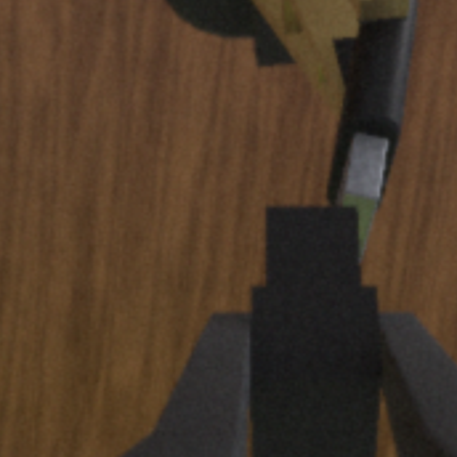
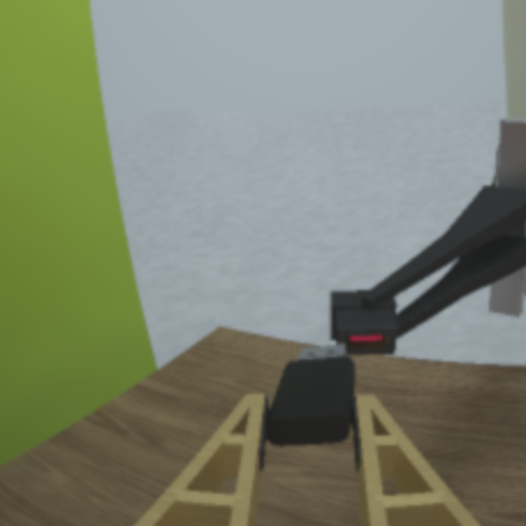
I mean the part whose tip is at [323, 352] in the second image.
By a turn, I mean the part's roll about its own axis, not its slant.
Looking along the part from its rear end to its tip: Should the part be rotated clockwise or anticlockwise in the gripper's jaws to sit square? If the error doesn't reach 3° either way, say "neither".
clockwise
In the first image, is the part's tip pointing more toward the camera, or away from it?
toward
